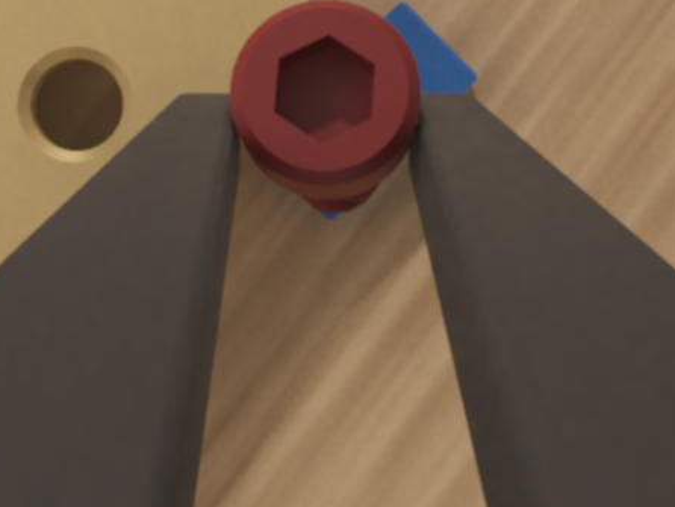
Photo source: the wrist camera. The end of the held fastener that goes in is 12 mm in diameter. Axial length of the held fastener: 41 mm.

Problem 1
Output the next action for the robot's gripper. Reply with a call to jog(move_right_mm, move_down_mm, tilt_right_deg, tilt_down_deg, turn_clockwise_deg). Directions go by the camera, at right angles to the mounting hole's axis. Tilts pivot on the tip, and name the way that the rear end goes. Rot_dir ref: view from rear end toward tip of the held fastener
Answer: jog(-34.1, -8.6, 2, 8, 0)
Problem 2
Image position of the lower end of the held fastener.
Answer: (335, 167)
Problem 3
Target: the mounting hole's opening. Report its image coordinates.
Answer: (75, 103)
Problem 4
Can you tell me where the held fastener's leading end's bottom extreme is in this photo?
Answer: (335, 212)
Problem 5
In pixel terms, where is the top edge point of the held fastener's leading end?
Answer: (335, 122)
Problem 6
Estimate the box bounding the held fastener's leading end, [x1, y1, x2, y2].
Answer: [290, 122, 381, 212]
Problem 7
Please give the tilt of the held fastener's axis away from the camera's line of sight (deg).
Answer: 11°
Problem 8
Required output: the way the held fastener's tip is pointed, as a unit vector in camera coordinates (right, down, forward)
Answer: [0.05, 0.22, 0.97]
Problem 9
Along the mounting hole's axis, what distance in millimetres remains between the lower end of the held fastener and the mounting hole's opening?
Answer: Can't tell exactly when looking along the axis: probably 0 to 16 mm. A side view would help.
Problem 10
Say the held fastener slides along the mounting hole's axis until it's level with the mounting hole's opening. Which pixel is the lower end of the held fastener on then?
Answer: (335, 169)
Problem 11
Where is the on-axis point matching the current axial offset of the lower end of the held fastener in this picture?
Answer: (65, 99)
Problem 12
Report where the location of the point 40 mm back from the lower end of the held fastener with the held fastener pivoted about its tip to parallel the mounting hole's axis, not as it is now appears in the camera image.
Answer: (338, 149)
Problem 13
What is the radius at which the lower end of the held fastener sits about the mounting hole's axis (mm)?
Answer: 35.2 mm
